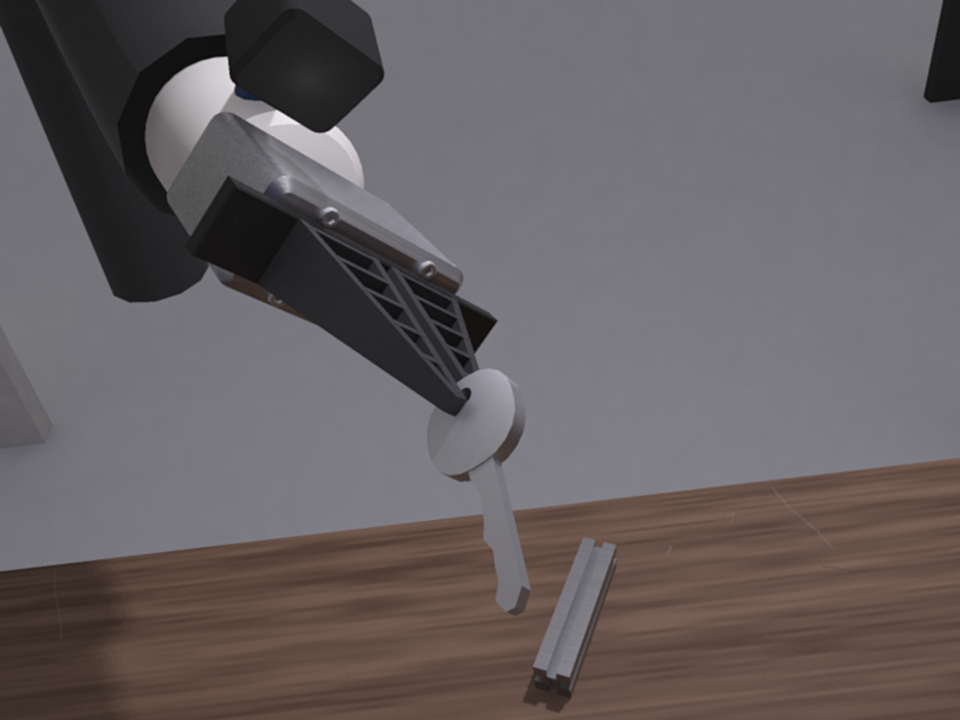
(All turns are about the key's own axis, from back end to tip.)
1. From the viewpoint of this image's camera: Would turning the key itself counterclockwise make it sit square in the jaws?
Yes
